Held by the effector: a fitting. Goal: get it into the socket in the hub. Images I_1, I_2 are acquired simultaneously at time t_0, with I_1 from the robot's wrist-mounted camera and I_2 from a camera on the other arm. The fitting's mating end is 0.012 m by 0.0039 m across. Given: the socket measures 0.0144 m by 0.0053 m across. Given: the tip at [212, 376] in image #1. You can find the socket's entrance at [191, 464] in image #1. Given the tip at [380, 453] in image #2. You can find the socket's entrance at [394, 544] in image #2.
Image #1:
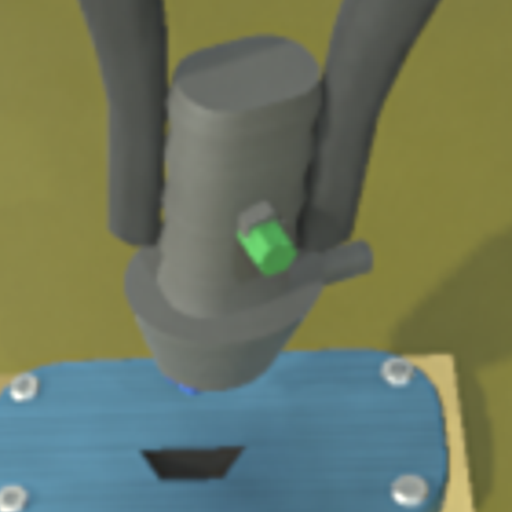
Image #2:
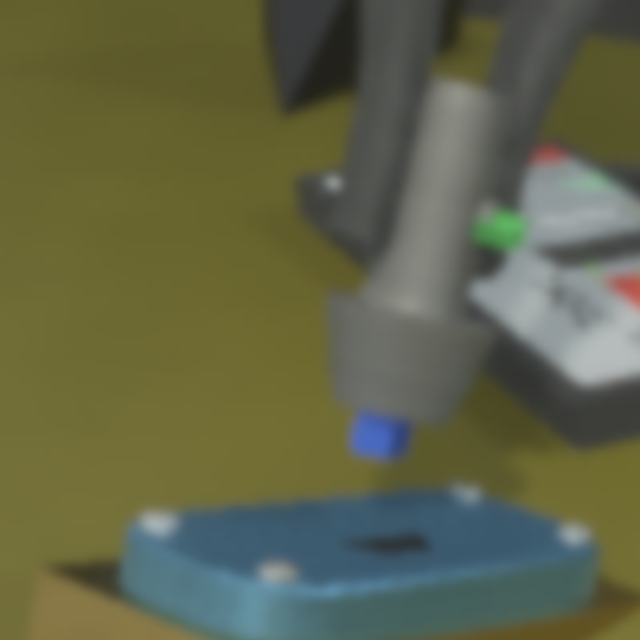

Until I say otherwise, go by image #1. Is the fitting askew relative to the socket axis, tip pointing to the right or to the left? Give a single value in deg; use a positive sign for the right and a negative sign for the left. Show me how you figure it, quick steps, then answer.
Tip at [212, 376]
30 mm back along its center line: [233, 192]
If it were straight, that would be at [199, 198]
The difference has a component of 34.9 px to the right
At about 9.4 px/mm, that's 34.9 / 9.4 = 3.7 mm
Its tail end leans asin(3.7 / 30) = 7° that way, so its tip points to the left
Answer: -7
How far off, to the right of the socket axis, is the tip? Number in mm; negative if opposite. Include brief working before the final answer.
Tip at [212, 376], socket at [191, 464]
Gap along the axis ≈ 9.1 mm
Pushed straight in, it lands at [215, 419]
Its miss has a component of 28.2 px to the right
Scale that way ≈ 7.56 px/mm
Offset = 28.2 / 7.56 = 3.7 mm
Answer: +3.7
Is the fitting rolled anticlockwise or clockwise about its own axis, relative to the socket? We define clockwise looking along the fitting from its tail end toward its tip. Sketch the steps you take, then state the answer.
Across its tip, its midline runs from [173, 389] to [251, 364]
Matched to the socket, that would run from [170, 375] to [255, 378]
So it's rolled about 25° anticlockwise
Answer: anticlockwise
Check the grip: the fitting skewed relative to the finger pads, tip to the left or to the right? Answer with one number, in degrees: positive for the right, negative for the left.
0
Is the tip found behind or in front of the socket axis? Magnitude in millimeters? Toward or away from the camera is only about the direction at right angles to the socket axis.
behind, 6.9 mm
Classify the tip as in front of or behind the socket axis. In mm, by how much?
behind, 6.9 mm
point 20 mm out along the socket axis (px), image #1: [180, 366]
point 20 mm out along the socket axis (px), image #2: [421, 381]
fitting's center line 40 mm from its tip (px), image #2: [455, 128]
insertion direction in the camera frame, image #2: [-0.20, 0.96, 0.19]
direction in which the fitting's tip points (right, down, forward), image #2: [-0.24, 0.97, 0.07]
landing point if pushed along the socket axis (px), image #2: [368, 525]
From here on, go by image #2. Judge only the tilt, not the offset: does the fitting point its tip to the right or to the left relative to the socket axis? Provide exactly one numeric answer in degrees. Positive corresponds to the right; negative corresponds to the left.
-3
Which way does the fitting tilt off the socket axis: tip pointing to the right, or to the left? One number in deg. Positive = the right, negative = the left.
-3
